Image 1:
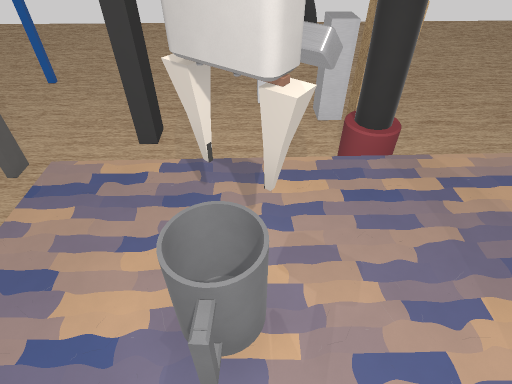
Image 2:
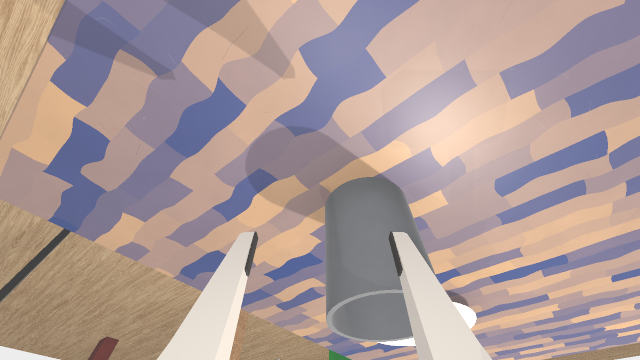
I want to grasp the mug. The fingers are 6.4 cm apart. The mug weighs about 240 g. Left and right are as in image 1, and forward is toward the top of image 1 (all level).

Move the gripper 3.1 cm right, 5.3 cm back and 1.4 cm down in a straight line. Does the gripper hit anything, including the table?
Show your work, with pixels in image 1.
Path of the gripper's tip: [237, 173] to [272, 226]
Height above the table: 9.2 cm to 7.9 cm
Nothing is in the way.
Answer: No.
